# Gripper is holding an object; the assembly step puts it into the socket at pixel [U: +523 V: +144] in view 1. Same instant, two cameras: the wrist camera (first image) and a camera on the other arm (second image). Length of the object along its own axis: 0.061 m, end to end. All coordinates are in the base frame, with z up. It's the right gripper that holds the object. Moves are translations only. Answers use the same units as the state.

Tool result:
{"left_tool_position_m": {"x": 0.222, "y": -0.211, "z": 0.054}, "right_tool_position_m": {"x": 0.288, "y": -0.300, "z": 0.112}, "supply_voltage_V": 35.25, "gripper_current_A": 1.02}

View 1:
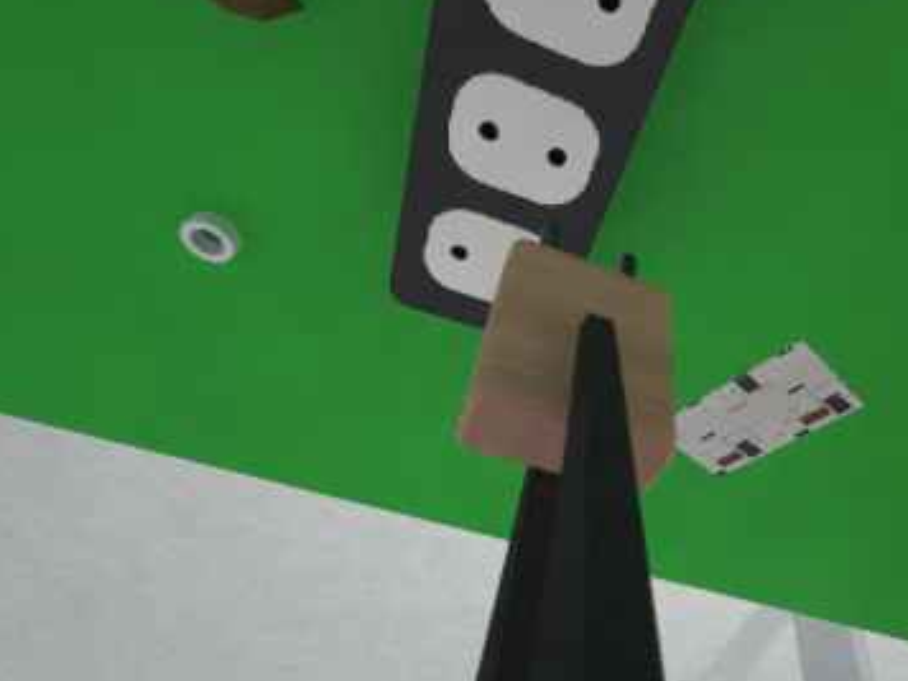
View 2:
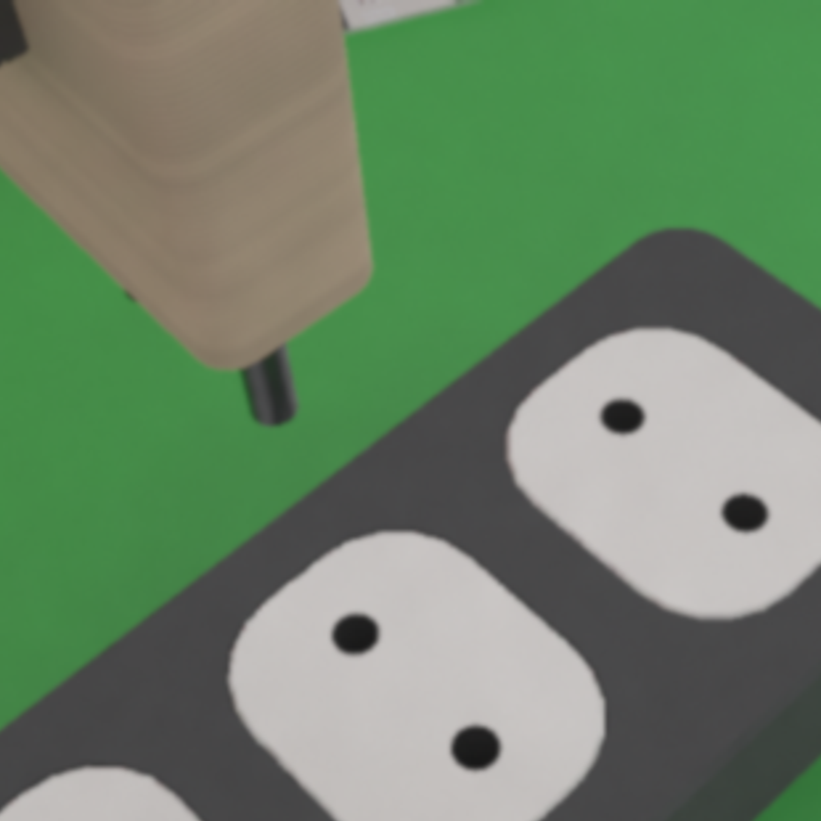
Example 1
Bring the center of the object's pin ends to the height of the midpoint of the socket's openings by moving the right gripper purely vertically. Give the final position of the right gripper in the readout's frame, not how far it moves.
{"x": 0.288, "y": -0.300, "z": 0.073}
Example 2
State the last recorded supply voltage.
35.25 V
